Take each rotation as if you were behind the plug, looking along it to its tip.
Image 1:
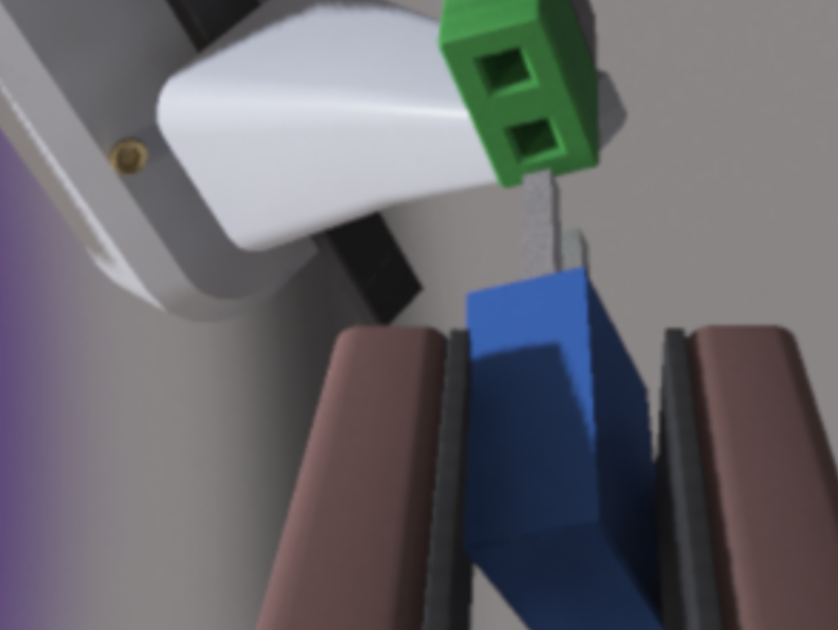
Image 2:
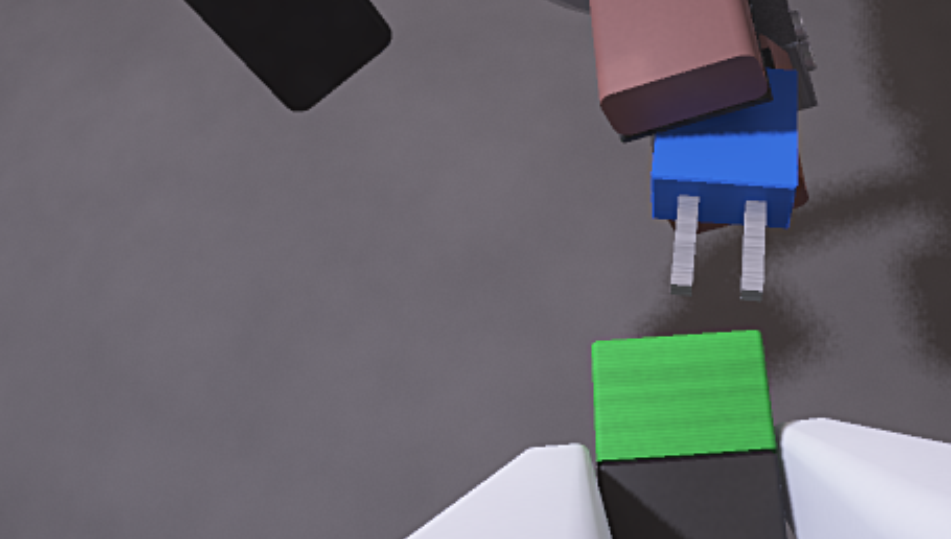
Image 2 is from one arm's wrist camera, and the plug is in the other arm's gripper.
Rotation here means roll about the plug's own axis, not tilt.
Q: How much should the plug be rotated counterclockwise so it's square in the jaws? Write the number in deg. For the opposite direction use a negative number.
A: -19

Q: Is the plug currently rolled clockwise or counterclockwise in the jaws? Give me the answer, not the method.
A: counterclockwise
